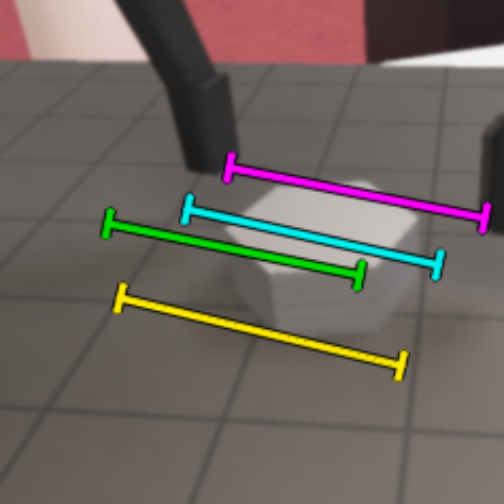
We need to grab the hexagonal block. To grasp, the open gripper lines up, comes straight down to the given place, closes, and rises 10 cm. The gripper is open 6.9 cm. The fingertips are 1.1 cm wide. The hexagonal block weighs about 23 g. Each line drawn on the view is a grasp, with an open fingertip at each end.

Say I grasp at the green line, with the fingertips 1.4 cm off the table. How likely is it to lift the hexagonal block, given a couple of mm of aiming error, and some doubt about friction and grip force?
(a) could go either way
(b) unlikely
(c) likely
b
